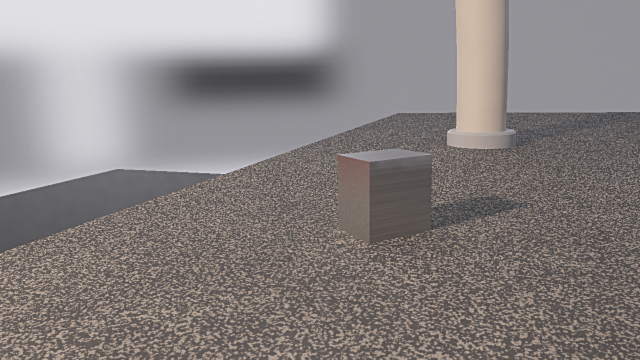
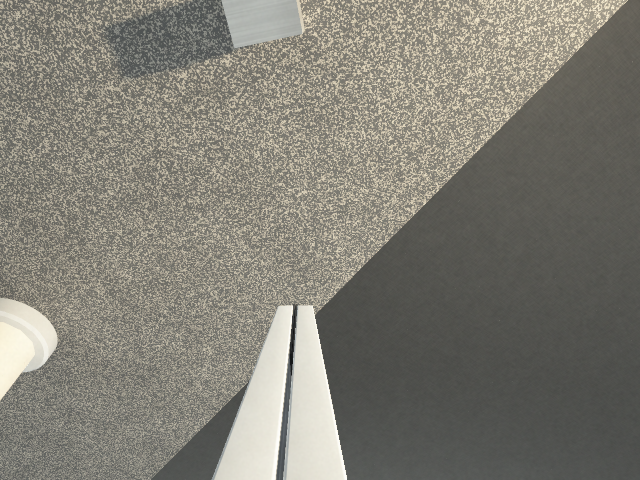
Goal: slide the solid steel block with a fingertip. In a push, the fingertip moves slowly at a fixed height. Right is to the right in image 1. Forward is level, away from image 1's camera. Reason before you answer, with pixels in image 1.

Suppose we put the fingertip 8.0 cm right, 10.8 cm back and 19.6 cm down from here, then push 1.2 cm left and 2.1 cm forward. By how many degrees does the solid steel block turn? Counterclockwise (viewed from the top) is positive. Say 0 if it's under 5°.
Center of mass: (383, 192)
Path: (439, 219) to (410, 209)
Looking along the push, its line passes 1.2 cm right of the center of mass.
Pushing on the right turns it counterclockwise.
Answer: 18
